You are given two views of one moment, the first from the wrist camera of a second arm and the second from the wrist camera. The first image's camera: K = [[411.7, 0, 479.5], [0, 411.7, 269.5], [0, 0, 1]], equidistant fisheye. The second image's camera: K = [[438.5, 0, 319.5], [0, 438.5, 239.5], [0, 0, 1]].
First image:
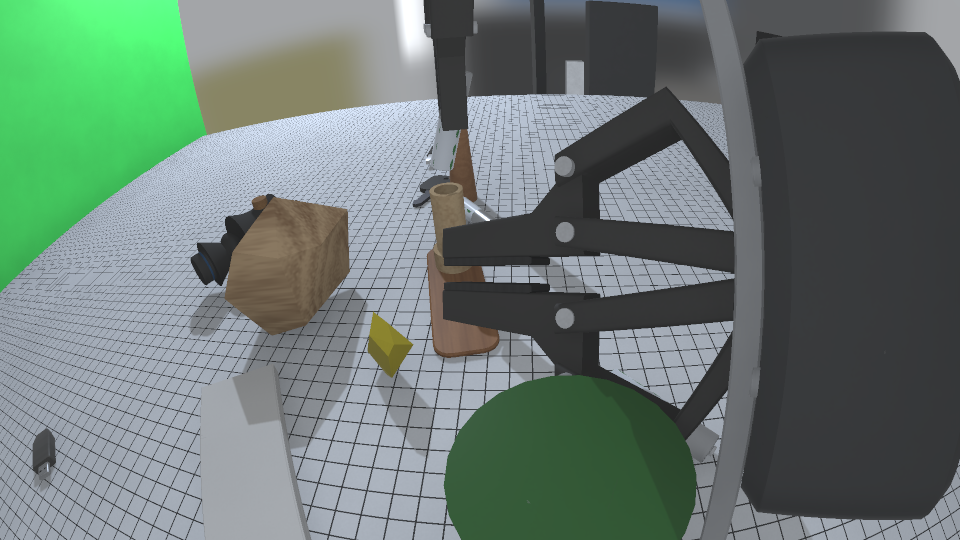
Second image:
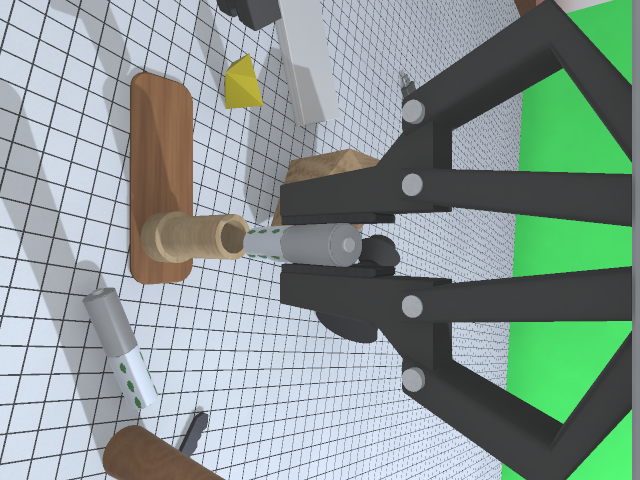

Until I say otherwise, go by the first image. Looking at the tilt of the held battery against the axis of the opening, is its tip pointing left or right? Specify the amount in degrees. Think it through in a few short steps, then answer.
Tip at x=441, y=167
10 mm back along its center line: x=445, y=146
If it were straight, that would be at x=439, y=146
The difference has a component of 6.3 px right
At about 2.29 px/mm, that's 6.3 / 2.29 = 2.8 mm
Its back end leans asin(2.8 / 10) = 16° that way, so its tip points left
Answer: Left, 16°

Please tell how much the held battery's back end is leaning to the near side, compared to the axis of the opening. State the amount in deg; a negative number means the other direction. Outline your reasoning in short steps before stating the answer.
Tip at x=441, y=167
10 mm back along its center line: x=445, y=146
If it were straight, that would be at x=439, y=146
The difference has a component of 0.0 px to the far side
At about 0.69 px/mm, that's 0.0 / 0.69 = 0.0 mm
Its back end leans asin(0.0 / 10) = 0° that way
Answer: 0

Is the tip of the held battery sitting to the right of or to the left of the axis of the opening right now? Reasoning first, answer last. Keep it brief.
Tip at x=441, y=167, opening at x=446, y=189
Gap along the axis ≈ 10.2 mm
Pushed straight in, it lands at x=443, y=187
Its miss has a component of 2.1 px left
Scale that way ≈ 2.2 px/mm
Offset = 2.1 / 2.2 = 1.0 mm
Answer: Left
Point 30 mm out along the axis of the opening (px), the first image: x=439, y=125
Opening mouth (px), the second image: x=233, y=236
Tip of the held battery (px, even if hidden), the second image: x=257, y=243
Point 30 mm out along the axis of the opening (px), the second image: x=303, y=236
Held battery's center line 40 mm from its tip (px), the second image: x=336, y=244
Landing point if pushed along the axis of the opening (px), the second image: x=236, y=243
